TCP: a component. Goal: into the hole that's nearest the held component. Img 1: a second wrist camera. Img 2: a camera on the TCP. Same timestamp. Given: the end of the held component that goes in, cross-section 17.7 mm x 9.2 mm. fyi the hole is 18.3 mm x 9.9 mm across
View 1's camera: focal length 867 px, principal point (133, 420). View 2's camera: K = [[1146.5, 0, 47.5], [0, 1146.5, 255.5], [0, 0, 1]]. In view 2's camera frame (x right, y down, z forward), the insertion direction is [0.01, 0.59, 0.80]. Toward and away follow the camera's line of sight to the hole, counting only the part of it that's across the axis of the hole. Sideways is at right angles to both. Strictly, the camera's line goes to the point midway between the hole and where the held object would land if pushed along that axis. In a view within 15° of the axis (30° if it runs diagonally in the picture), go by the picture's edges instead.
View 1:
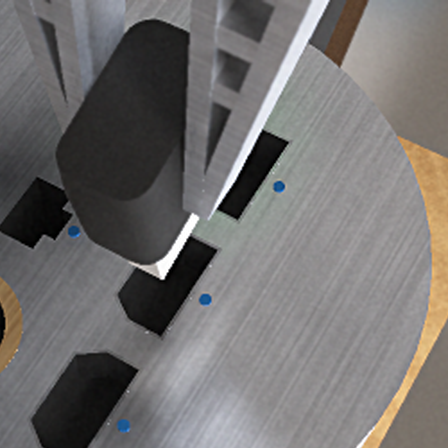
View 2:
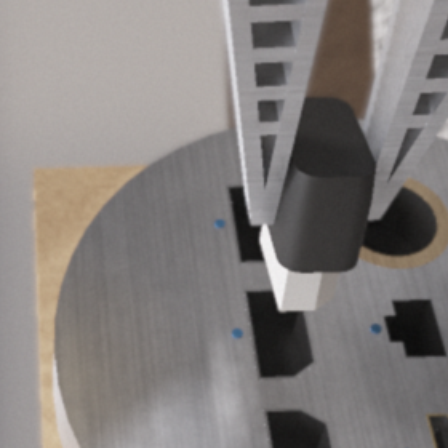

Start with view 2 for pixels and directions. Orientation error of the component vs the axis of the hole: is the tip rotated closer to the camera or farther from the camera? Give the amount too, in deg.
closer, 12°

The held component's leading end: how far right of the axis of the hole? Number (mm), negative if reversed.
0.0

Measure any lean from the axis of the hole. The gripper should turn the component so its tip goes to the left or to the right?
So the tip goes to the left.

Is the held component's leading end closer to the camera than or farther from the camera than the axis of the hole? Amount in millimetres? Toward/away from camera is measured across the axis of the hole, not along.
closer, 0.1 mm

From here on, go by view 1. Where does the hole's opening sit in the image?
(163, 278)

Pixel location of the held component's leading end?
(165, 213)

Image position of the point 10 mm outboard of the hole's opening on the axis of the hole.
(164, 244)

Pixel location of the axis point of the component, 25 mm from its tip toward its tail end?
(141, 123)

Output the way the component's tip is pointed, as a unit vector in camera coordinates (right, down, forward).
[0.14, 0.18, 0.97]

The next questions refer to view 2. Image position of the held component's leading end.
(297, 274)

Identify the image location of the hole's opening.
(280, 332)

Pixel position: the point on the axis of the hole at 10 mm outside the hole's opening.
(289, 301)

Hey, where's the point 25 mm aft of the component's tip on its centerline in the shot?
(320, 152)

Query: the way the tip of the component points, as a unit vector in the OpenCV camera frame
[0.00, 0.76, 0.65]

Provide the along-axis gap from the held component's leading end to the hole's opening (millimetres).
18.0 mm

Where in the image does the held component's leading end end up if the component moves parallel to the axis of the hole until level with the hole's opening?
(280, 333)

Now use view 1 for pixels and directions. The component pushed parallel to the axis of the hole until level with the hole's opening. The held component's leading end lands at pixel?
(163, 278)

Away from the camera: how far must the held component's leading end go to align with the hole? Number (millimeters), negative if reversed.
-0.1
